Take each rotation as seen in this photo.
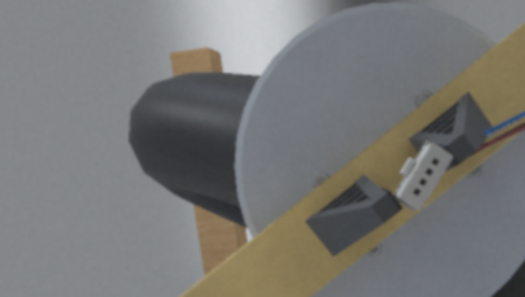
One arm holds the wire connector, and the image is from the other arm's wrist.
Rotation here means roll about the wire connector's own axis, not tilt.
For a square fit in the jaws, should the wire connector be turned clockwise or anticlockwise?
clockwise

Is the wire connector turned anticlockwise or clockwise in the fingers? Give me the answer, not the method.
anticlockwise
